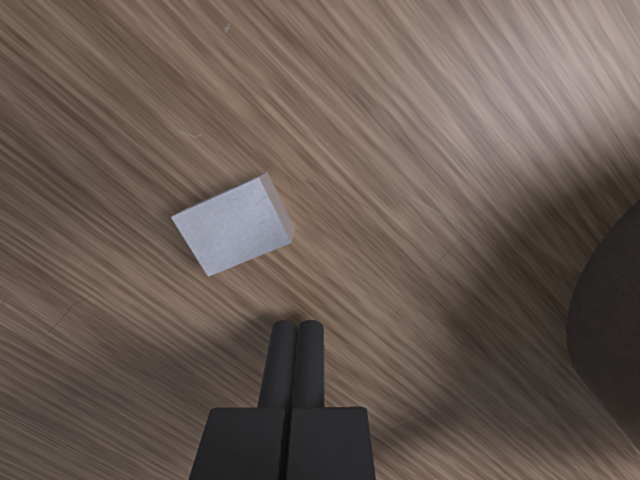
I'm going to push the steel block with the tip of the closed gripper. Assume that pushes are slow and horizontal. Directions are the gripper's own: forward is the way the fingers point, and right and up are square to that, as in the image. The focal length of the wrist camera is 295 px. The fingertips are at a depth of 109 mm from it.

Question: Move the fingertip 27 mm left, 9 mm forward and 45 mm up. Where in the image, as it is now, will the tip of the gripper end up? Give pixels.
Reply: [207, 215]

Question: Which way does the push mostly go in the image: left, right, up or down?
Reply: up

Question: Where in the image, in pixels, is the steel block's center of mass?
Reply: [237, 223]

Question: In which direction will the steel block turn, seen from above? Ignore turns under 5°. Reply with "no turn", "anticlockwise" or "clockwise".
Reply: clockwise

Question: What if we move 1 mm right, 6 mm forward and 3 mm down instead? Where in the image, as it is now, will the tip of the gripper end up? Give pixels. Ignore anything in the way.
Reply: [303, 326]
